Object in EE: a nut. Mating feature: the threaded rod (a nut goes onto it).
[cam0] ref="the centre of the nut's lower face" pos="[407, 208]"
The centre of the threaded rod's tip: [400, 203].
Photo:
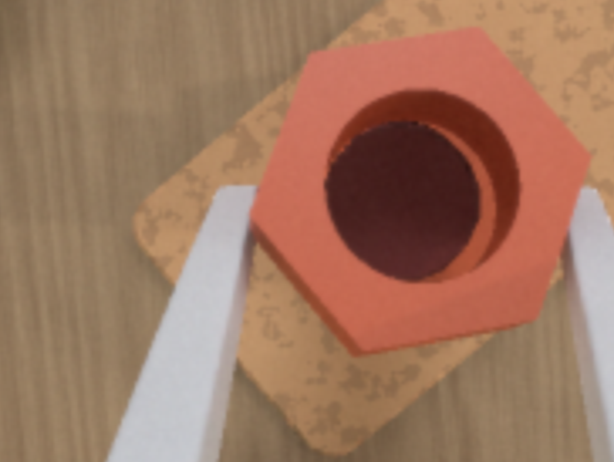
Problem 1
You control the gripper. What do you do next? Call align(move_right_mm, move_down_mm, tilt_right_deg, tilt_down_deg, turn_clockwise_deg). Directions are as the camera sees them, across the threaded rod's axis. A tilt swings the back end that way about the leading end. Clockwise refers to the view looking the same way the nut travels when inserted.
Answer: align(-0.8, 0.0, -6, 11, 0)
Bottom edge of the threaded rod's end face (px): [400, 277]
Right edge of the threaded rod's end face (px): [474, 203]
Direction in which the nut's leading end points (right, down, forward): [-0.07, 0.22, 0.97]

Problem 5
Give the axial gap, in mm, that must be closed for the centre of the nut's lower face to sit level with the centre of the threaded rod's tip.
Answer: Unclear from nearly end-on: probably 1 to 21 mm. A look from the side would help.
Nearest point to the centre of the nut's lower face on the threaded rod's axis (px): [399, 207]
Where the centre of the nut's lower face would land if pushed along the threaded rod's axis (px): [407, 204]
